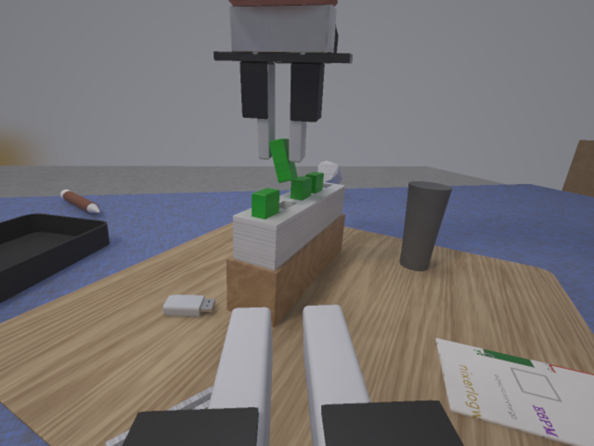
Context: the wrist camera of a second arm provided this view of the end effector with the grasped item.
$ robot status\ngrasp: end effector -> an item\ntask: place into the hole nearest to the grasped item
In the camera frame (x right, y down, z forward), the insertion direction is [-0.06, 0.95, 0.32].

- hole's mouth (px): (284, 204)
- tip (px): (288, 180)
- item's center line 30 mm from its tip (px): (280, 144)
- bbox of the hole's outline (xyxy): [271, 200, 297, 209]
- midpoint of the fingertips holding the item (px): (281, 158)
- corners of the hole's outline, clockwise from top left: (271, 206), (284, 200), (297, 203), (285, 209)
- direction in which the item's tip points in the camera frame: [0.22, 0.96, 0.18]
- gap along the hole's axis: 20.3 mm
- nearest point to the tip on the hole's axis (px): (286, 181)
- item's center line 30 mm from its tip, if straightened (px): (290, 143)
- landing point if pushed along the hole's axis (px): (287, 203)
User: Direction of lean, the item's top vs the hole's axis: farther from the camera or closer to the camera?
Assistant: farther
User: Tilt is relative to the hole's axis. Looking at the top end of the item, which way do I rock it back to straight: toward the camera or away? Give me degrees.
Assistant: Toward the camera, 8°
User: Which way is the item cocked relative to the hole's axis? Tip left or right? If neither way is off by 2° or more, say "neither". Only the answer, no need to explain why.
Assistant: right
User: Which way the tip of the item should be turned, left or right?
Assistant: It should be turned to the left.
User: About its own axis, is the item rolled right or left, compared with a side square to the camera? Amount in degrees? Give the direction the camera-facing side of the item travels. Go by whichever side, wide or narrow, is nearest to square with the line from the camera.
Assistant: left, 16°
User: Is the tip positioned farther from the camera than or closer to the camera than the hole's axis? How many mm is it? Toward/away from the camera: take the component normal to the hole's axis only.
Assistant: Hard to tell from this view: probably between 7.0 mm closer and 6.0 mm farther. I'd look again from closer, or from another side.
